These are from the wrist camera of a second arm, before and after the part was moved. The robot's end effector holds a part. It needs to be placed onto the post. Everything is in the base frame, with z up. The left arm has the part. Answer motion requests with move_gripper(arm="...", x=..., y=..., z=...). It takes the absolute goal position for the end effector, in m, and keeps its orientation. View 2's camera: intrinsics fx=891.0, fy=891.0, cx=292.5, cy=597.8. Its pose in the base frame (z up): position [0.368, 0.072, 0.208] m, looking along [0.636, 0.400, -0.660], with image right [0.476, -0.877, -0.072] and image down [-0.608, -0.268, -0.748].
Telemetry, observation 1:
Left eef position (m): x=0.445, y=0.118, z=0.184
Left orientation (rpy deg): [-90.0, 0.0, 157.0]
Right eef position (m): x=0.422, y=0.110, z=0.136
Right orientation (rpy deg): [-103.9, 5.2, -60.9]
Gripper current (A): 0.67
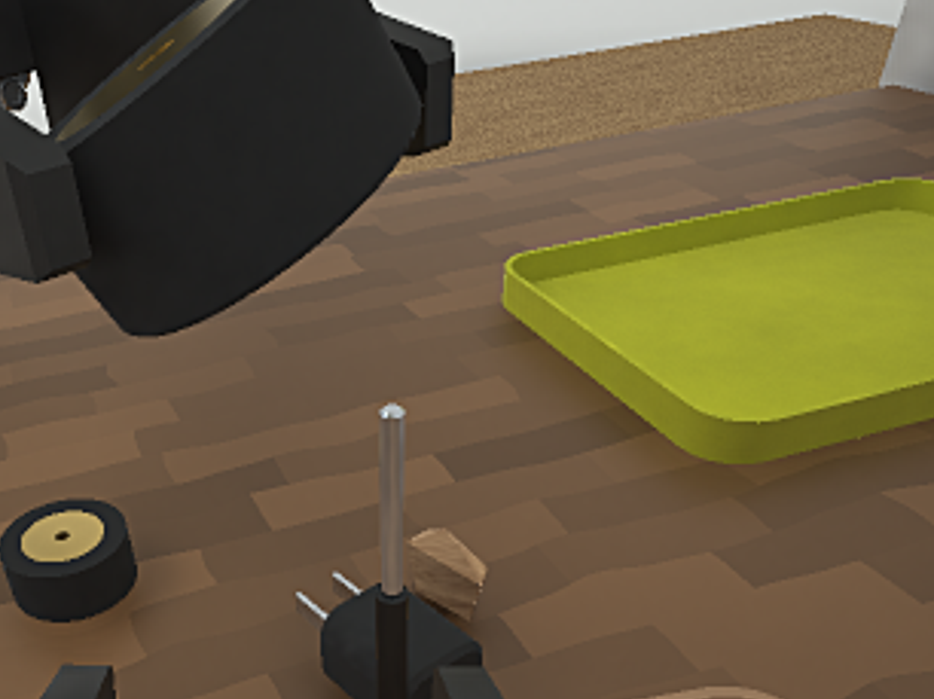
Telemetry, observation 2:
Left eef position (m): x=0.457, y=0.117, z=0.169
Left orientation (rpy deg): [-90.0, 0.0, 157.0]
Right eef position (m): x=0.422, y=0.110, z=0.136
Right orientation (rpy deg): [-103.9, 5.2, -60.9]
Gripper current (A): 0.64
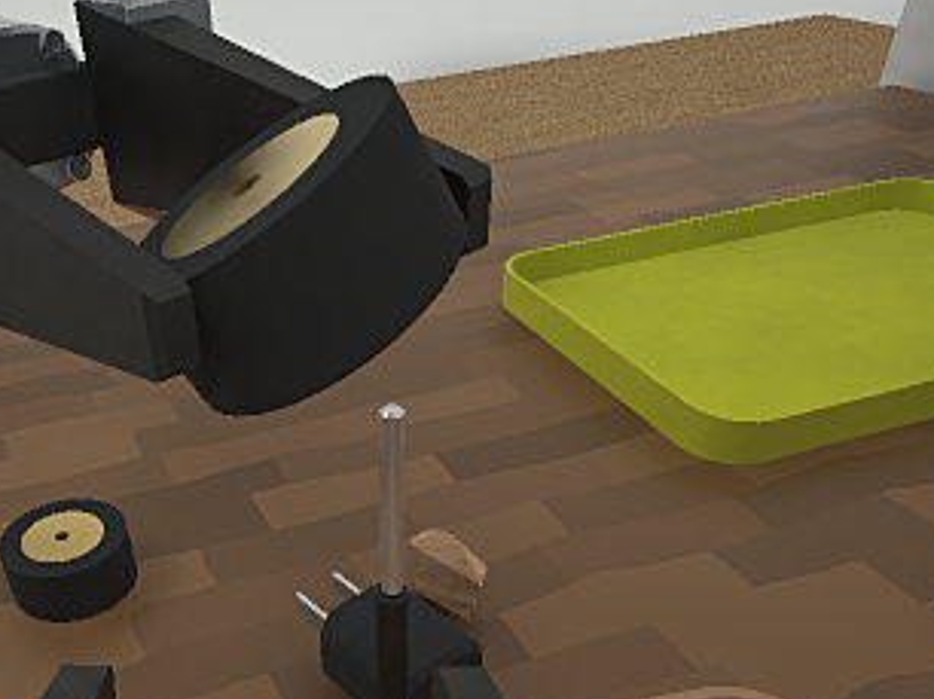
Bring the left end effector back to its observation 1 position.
move_gripper(arm="left", x=0.445, y=0.118, z=0.184)
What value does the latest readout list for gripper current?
0.64 A
